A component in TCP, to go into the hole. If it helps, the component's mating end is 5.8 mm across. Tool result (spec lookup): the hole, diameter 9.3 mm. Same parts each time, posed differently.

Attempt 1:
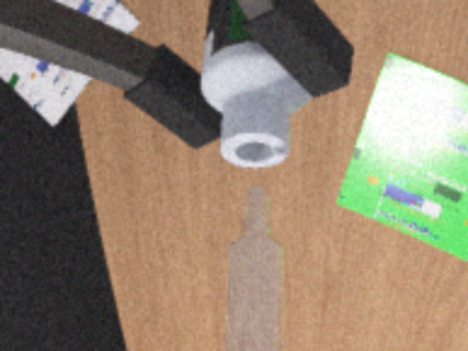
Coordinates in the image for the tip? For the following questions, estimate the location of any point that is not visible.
(256,191)
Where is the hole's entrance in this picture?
(254,152)

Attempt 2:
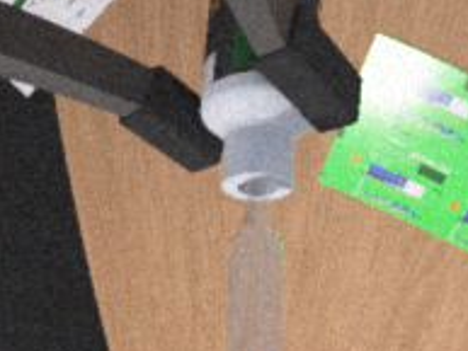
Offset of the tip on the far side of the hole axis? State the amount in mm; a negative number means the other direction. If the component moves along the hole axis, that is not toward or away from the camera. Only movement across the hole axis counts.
-5
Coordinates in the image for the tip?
(257,180)
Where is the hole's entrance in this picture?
(257,188)

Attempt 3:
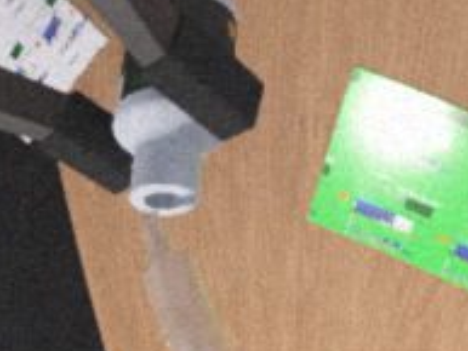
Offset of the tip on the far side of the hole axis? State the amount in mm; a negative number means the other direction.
2
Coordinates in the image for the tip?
(147,214)
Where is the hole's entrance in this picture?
(163,201)

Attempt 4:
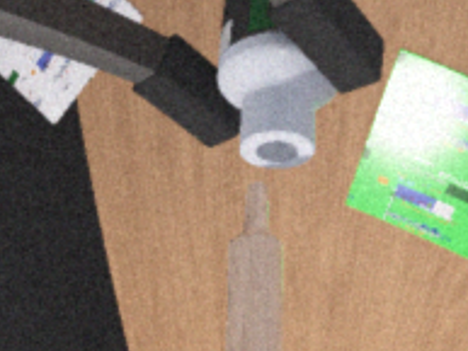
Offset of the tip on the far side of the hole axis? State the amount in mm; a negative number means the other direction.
8
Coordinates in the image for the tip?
(257,186)
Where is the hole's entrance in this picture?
(277,151)

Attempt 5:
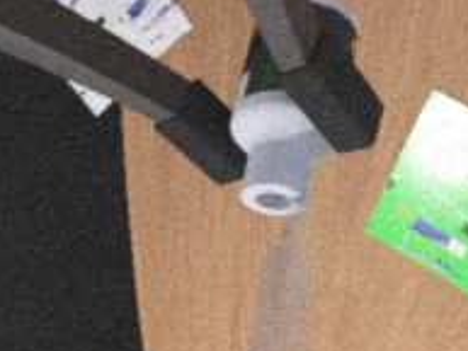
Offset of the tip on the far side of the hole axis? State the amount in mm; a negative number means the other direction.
-3
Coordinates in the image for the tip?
(299,201)
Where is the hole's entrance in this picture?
(274,201)

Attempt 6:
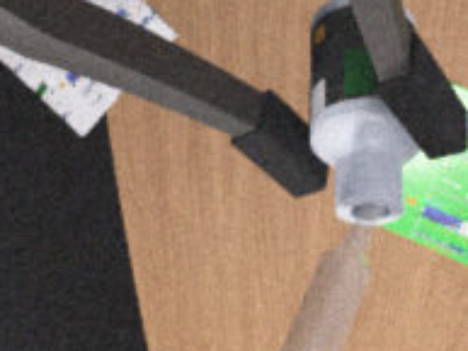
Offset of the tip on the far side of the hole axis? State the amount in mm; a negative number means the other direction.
-2
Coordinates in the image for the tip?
(369,212)
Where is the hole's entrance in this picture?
(370,212)

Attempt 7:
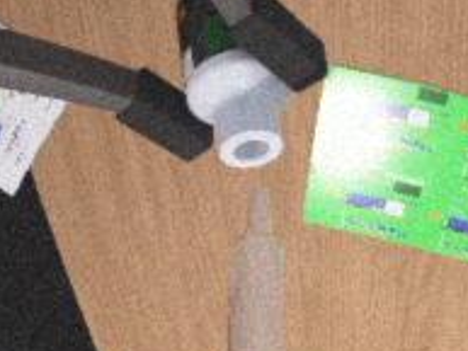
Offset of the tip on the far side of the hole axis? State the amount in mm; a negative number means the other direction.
-7
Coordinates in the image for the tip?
(258,190)
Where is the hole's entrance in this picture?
(251,150)

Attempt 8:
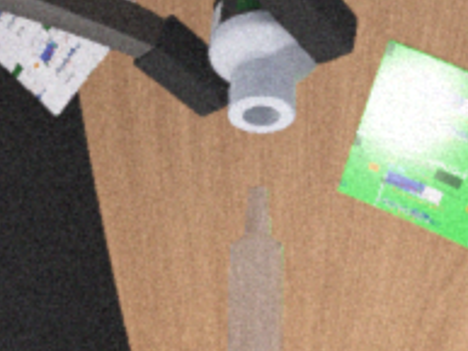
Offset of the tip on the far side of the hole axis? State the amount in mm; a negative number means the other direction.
0
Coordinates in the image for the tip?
(258,190)
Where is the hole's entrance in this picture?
(261,116)
